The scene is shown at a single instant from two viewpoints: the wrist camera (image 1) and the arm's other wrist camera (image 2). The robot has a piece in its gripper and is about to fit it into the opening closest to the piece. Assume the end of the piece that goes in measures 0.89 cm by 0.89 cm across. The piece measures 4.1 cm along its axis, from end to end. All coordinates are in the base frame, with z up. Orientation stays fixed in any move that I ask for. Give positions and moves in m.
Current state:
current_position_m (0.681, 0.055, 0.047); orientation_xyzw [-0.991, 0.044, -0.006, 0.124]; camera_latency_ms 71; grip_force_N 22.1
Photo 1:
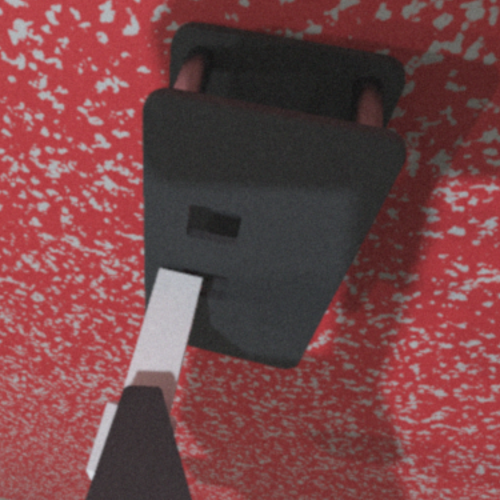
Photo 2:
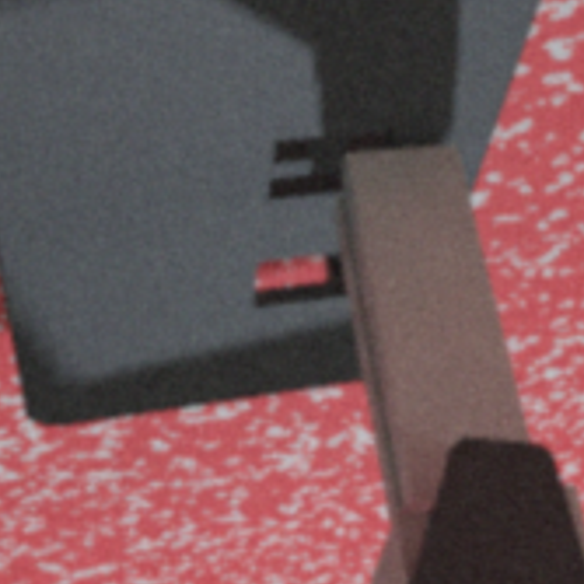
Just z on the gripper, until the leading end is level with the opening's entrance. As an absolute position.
(0.681, 0.055, 0.045)
